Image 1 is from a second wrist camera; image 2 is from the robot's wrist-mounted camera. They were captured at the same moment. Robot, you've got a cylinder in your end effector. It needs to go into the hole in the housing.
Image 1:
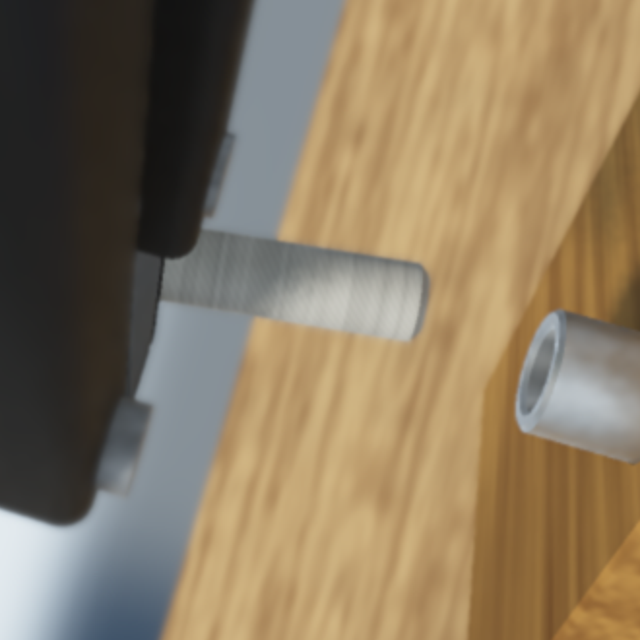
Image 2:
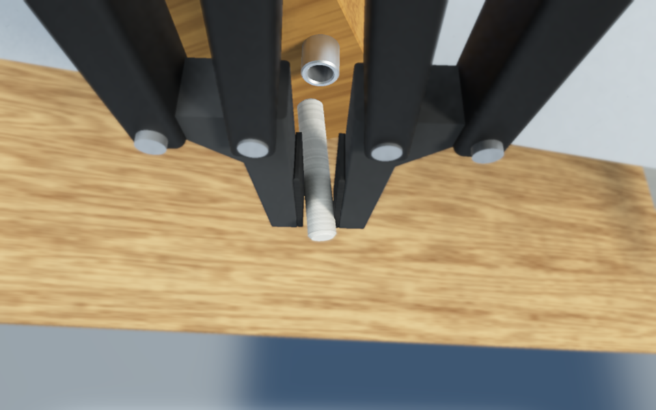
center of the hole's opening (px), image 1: (537, 369)
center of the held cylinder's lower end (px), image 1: (423, 303)
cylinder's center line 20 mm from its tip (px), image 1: (179, 264)
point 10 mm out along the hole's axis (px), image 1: (414, 333)
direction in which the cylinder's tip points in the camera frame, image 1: [0.98, 0.16, -0.09]
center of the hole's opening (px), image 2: (320, 74)
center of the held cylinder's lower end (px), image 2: (309, 104)
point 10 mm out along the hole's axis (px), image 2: (319, 106)
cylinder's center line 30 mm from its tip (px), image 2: (320, 215)
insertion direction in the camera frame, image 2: [0.02, -0.92, 0.38]
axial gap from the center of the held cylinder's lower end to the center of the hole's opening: 1.0 cm
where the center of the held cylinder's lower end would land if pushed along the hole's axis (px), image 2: (310, 72)
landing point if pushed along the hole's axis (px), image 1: (545, 338)
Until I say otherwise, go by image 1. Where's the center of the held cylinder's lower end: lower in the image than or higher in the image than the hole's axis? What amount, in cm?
higher, 0.3 cm
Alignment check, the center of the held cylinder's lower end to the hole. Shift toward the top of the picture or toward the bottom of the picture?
down
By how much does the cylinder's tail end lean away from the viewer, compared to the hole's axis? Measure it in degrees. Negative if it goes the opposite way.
0
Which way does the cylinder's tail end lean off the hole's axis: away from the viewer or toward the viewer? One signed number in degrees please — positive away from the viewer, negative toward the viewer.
0
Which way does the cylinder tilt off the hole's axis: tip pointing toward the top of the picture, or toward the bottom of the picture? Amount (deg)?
up, 7°
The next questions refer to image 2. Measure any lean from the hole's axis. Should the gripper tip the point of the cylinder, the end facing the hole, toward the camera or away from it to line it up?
Away from it
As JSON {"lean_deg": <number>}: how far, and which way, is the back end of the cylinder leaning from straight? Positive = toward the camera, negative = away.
{"lean_deg": -2}
